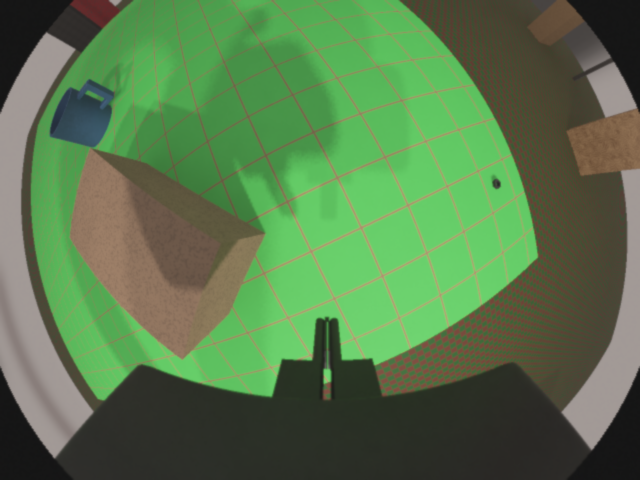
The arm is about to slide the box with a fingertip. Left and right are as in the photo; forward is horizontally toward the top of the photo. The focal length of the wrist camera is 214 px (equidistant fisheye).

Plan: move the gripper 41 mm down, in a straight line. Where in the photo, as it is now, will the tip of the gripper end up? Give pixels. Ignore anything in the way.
(326, 299)

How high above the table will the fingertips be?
26 mm

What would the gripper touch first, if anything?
Nothing

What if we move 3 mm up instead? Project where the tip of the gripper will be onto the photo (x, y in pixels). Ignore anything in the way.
(327, 328)

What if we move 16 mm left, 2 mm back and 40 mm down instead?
(305, 303)

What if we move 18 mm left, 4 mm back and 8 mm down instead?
(296, 324)

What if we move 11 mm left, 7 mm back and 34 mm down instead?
(311, 312)

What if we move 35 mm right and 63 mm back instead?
(375, 398)

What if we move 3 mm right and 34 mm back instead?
(331, 371)

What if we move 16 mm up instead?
(327, 340)

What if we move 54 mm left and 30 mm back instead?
(243, 359)
